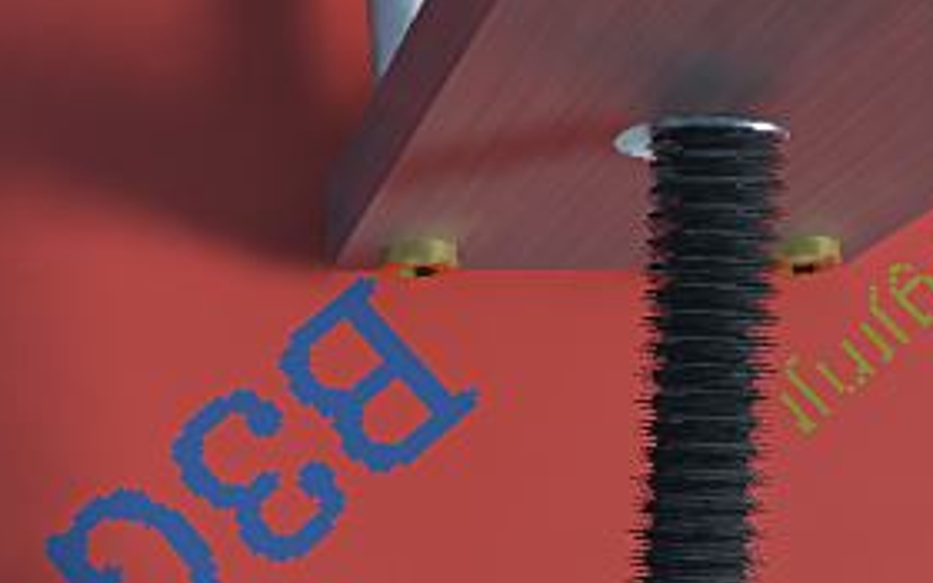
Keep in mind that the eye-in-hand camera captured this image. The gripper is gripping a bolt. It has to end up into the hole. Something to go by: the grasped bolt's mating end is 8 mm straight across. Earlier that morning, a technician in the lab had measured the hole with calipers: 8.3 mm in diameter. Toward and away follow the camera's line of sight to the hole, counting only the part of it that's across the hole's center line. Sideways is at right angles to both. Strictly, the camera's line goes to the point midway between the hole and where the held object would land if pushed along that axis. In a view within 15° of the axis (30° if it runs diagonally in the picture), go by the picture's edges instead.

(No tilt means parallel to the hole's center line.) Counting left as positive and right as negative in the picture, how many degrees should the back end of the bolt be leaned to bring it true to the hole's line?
-8.9°
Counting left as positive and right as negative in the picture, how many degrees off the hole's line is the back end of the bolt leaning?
8.9°
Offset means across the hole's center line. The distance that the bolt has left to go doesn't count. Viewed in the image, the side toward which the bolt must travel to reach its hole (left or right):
Left
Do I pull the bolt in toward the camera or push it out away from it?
Push it out away from the camera, 4.5 mm.
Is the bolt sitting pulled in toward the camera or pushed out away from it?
Pulled in toward the camera, 4.5 mm.
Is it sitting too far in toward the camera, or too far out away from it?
Too far in toward the camera
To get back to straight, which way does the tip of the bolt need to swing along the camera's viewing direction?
Away from the camera
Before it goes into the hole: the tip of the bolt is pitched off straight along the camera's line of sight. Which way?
Toward the lens
